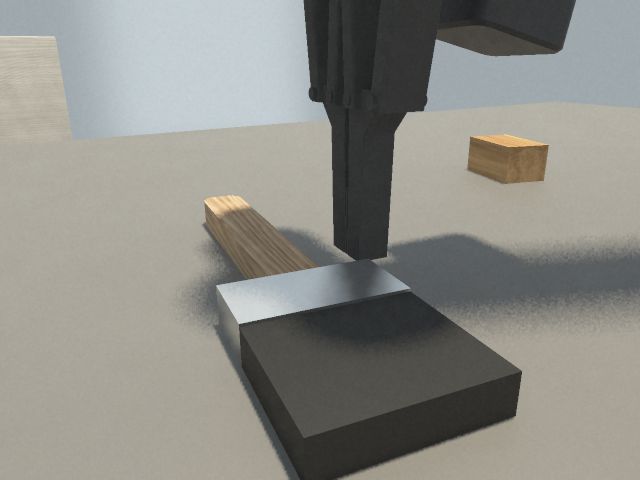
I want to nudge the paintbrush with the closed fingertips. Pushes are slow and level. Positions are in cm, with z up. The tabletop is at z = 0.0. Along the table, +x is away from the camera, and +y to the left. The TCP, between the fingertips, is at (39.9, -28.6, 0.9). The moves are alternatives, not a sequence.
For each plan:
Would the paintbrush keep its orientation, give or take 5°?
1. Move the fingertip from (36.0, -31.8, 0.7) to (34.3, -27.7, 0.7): No.
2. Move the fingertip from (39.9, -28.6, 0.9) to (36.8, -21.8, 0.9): No.
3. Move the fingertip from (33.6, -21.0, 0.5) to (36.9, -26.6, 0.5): Yes.
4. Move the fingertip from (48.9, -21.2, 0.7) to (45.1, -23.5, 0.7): Yes.
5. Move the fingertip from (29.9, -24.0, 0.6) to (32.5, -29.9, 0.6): No.
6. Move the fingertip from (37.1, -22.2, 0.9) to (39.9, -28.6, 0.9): No.
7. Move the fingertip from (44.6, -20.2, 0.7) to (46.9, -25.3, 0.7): No.
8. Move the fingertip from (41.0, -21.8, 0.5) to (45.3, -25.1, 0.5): No.
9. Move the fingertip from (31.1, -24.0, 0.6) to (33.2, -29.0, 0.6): No.
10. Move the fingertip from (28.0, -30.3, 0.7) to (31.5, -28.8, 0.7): Yes.
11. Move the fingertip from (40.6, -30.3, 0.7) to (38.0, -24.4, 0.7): No.
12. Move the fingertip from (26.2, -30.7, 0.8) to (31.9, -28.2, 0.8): Yes.
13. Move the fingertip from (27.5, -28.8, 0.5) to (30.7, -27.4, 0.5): Yes.
